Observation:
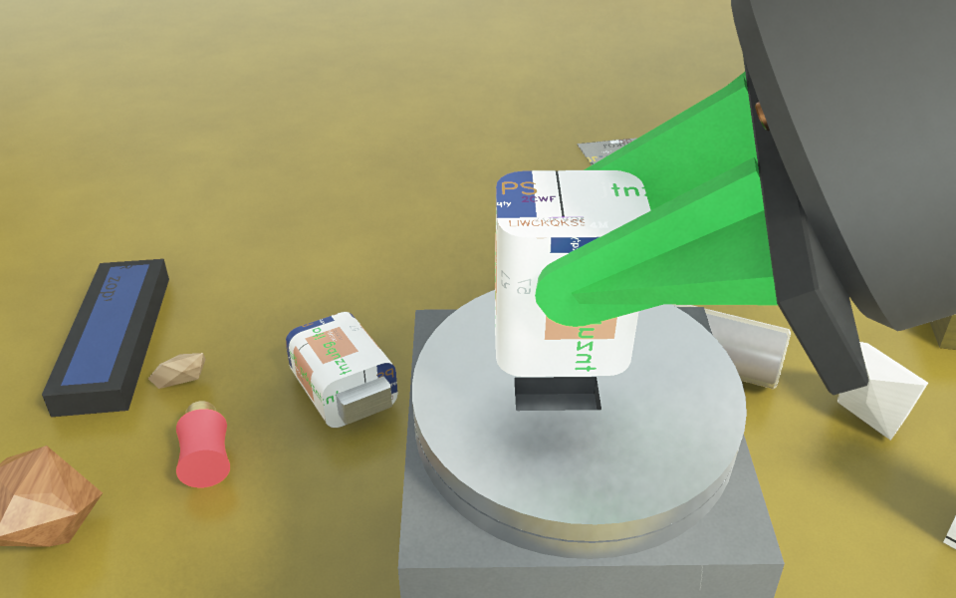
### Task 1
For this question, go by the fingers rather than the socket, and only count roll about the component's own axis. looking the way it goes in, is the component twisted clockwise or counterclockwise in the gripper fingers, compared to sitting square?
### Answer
counterclockwise

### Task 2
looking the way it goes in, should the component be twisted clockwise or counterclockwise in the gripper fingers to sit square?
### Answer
clockwise
